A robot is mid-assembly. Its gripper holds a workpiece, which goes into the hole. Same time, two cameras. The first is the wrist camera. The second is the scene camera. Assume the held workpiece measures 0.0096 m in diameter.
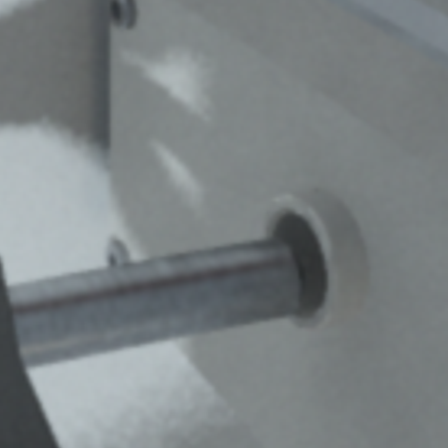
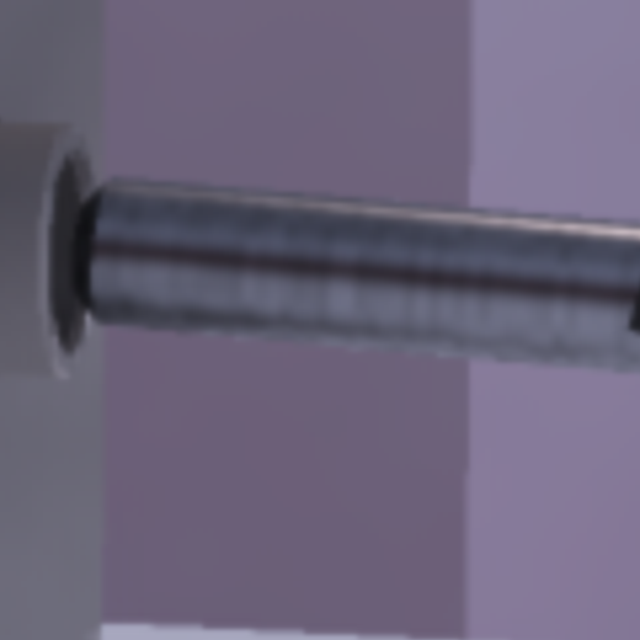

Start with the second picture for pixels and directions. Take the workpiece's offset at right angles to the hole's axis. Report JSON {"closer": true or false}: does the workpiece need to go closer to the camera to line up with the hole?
{"closer": true}

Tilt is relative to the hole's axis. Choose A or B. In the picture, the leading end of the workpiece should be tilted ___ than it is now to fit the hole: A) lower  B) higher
A
